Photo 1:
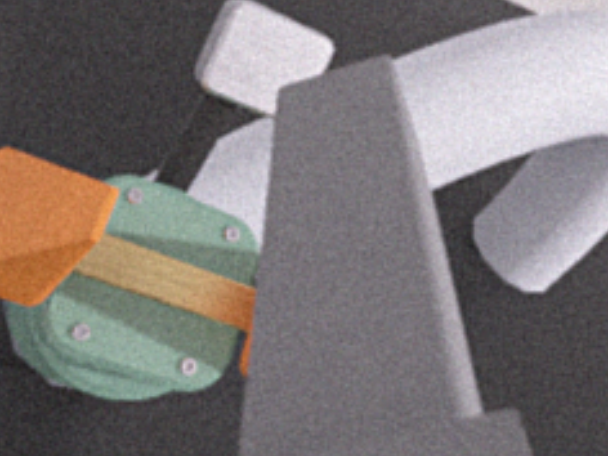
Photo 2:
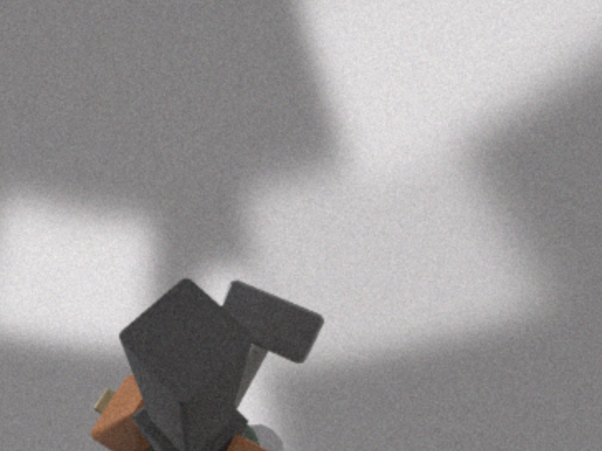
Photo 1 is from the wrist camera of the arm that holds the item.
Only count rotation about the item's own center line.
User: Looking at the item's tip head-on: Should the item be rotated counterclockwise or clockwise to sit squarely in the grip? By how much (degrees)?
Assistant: Counterclockwise, 17 degrees

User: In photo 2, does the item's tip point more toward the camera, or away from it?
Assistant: Toward

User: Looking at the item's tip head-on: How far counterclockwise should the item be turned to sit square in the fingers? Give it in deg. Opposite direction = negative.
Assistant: 17

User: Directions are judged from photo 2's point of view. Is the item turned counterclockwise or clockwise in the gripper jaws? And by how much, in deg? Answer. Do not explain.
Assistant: Clockwise, 17 degrees

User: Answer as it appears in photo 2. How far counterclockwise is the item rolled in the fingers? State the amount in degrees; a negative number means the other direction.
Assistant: -17
